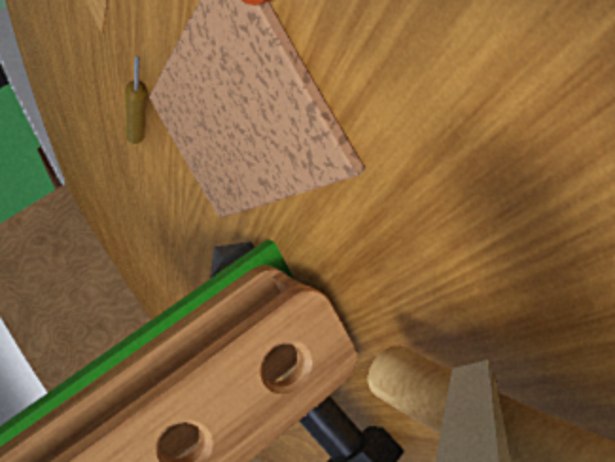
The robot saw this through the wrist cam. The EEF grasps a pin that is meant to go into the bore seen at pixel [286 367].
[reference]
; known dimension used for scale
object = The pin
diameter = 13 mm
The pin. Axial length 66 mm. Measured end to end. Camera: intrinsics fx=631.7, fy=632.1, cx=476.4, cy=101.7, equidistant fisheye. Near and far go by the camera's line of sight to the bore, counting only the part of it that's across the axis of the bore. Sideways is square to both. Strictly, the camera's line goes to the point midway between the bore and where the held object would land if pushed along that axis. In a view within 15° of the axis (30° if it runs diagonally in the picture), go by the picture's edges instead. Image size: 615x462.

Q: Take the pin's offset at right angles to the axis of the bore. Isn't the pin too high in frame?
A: Yes
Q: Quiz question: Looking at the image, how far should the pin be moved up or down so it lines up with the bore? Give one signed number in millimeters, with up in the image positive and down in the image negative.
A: -14 mm
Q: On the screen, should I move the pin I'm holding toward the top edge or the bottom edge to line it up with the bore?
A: bottom
